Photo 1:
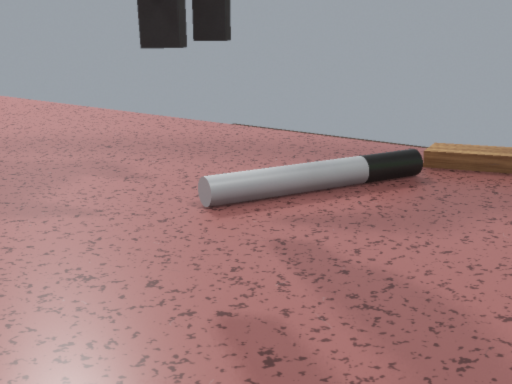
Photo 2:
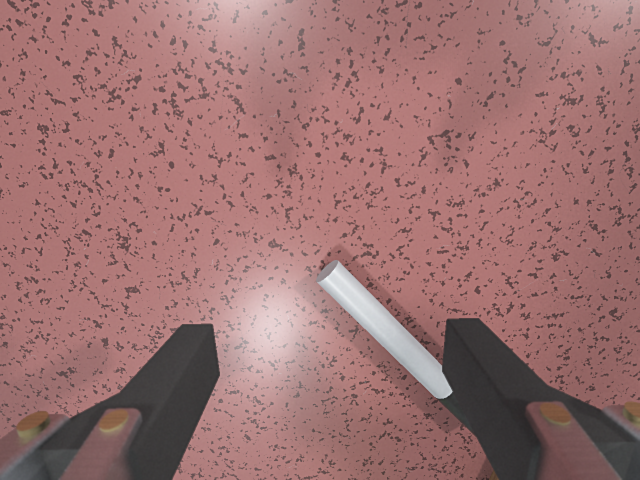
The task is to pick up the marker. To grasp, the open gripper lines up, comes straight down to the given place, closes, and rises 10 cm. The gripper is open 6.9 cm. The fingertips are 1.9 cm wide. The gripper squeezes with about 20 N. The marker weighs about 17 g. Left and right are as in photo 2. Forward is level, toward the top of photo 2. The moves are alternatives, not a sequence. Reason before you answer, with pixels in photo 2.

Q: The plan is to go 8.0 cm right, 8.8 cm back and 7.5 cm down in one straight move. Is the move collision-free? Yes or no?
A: Path of the gripper's tip: (329, 348) to (460, 400)
Height above the table: 8.3 cm to 0.7 cm
Nothing is in the way.
Answer: Yes

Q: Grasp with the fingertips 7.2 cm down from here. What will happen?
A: Open fingertips: (260, 266) and (394, 262)
Their height above the table: 1.1 cm
Way in: clear.
The fingers overlap it by 0.5 cm from their tips.
They meet a corner or a slope.
That's too steep for friction to hold.
Answer: It slips out as the fingers close.
